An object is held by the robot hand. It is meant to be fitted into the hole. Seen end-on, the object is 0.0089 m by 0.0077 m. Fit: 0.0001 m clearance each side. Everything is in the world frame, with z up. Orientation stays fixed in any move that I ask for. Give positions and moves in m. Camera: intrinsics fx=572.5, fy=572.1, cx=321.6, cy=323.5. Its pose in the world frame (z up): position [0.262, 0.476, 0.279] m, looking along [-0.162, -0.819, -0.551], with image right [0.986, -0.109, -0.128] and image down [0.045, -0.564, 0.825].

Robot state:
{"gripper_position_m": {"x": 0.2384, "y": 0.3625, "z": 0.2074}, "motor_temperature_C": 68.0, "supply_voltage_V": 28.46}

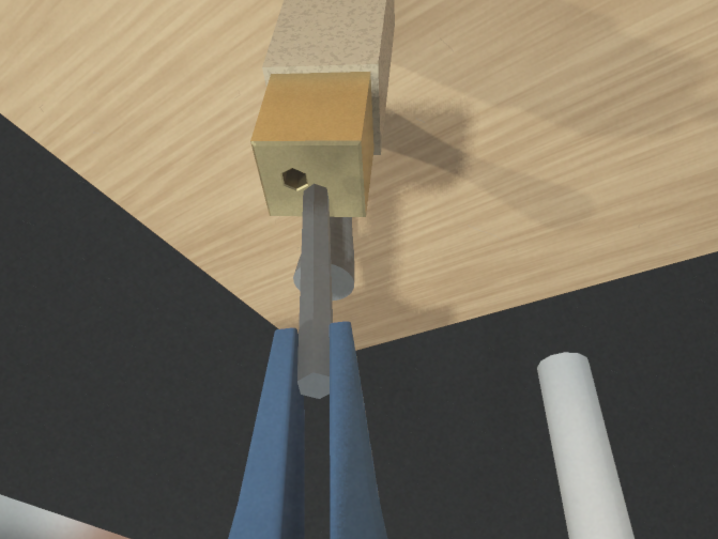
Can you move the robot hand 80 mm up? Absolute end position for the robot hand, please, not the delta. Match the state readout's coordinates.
{"x": 0.2384, "y": 0.3625, "z": 0.2874}

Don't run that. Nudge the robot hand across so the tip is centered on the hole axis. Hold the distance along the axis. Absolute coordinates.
{"x": 0.2294, "y": 0.3607, "z": 0.2074}
